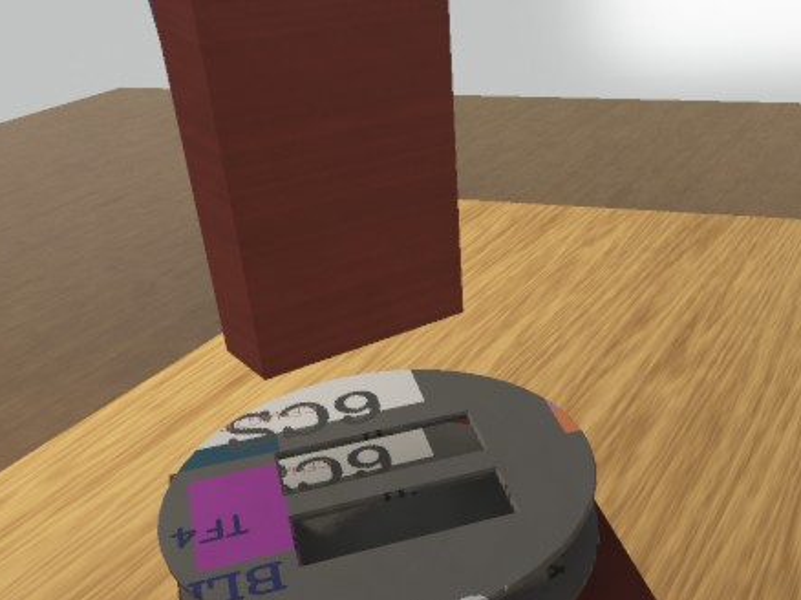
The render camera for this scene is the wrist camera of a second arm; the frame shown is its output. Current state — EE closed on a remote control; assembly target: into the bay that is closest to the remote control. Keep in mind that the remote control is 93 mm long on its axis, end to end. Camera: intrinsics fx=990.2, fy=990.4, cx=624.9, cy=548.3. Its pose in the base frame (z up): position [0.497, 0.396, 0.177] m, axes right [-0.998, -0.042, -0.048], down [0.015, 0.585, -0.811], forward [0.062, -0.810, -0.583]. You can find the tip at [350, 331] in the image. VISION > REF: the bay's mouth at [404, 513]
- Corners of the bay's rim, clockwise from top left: [291, 517], [495, 468], [516, 510], [301, 564]
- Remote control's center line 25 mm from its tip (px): [332, 184]
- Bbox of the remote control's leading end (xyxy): [227, 289, 463, 381]
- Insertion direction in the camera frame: [0.01, 0.76, 0.65]
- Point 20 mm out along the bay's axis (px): [386, 429]
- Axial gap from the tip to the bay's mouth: 40.5 mm
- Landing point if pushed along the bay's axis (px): [390, 516]

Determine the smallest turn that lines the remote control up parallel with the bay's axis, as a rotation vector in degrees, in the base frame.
[-2, 4, 0]

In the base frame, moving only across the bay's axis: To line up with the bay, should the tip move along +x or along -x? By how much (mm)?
2.4 mm -x

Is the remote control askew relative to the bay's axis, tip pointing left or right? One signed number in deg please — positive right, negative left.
-4

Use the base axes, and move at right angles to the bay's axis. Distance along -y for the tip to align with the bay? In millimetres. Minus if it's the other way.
1.0

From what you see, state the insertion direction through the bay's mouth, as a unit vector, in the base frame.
[0.04, -0.09, -1.00]

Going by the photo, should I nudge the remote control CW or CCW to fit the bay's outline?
Nudge it 23° CW.

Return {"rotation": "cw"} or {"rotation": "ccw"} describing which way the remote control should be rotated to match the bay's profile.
{"rotation": "cw"}
